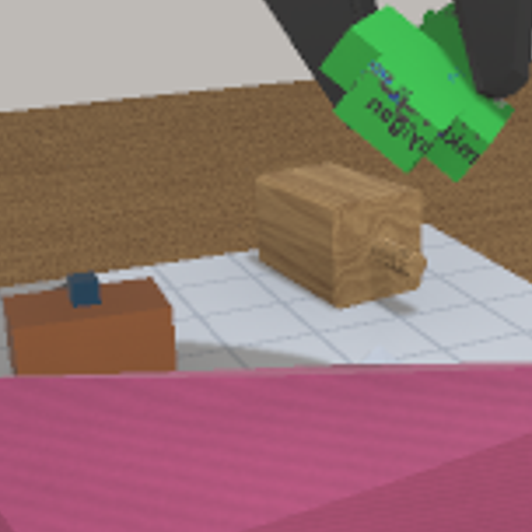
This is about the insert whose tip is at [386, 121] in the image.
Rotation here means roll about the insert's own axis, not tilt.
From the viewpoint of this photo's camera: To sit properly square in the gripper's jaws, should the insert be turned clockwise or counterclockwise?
Clockwise
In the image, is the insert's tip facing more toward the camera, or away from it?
Toward
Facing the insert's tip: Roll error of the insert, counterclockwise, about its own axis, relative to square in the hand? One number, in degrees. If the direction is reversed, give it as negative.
29
